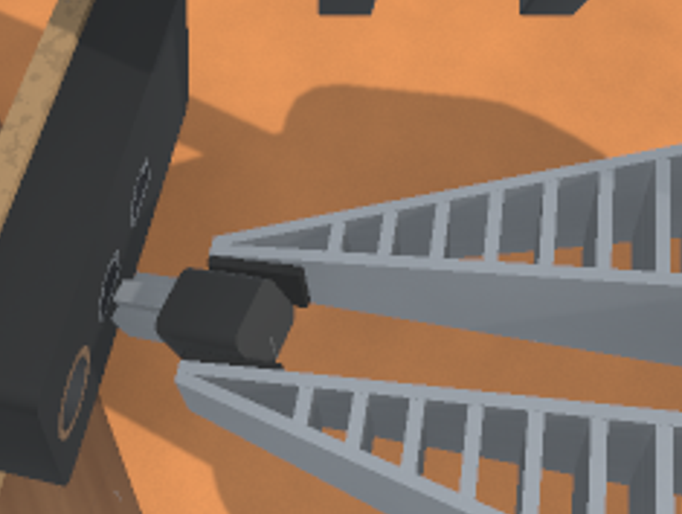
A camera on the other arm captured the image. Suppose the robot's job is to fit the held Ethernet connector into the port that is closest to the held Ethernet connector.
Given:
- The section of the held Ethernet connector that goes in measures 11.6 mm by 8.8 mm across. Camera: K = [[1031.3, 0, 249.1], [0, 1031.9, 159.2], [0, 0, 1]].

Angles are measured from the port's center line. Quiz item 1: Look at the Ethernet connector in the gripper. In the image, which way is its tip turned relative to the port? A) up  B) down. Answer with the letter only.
B

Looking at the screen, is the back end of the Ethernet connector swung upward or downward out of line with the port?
upward

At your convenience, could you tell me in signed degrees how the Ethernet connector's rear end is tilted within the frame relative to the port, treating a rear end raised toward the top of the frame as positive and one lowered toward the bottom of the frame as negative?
+1.8°

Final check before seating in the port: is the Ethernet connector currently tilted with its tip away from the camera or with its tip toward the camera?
It is tilted with its tip 34.6° away from the camera.

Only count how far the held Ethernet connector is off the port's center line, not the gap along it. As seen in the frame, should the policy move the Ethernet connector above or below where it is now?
Above

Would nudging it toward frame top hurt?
No

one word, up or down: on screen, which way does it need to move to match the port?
up
